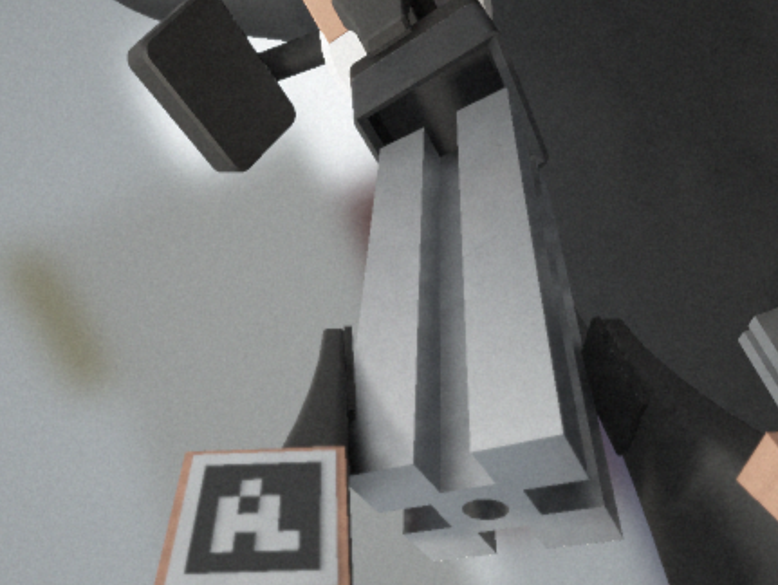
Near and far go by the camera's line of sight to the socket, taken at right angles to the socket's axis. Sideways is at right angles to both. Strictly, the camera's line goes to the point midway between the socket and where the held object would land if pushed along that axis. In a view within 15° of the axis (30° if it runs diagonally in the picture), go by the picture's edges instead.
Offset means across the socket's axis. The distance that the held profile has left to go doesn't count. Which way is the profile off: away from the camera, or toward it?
away

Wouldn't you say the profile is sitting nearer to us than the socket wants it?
No

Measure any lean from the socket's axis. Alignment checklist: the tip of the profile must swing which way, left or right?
left

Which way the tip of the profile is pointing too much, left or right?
It points too much to the right.

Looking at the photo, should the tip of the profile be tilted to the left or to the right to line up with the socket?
To the left.

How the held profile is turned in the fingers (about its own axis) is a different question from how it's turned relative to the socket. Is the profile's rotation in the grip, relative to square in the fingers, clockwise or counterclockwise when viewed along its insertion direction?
Counterclockwise
